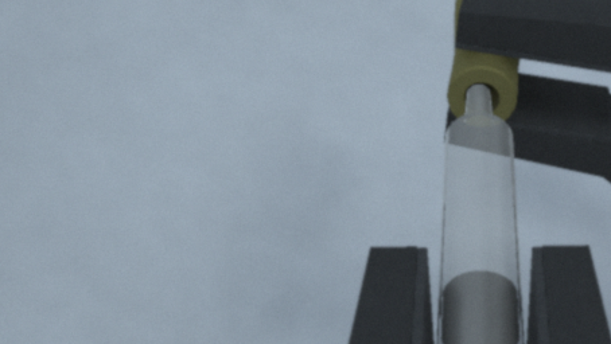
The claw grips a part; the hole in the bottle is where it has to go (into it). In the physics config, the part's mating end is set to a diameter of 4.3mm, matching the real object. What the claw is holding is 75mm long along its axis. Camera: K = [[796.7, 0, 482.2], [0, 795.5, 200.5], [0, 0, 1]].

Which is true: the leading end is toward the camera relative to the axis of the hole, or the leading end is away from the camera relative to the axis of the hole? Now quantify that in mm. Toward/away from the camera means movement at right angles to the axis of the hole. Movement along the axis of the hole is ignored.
toward, 4.3 mm
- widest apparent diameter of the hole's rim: 37 px
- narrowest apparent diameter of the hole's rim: 32 px
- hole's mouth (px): (481, 98)
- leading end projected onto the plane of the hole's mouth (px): (481, 74)
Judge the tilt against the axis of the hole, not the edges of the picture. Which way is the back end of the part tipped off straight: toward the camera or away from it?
The back end is tipped away from the camera.
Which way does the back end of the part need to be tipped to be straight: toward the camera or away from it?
The back end needs to be tipped toward the camera.
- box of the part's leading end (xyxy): [467, 84, 489, 103]
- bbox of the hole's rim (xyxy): [463, 82, 499, 114]
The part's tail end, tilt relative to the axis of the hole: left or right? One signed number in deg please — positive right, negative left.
4.7
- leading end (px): (478, 93)
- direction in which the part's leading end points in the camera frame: [-0.01, -0.68, 0.73]
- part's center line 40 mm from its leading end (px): (480, 295)
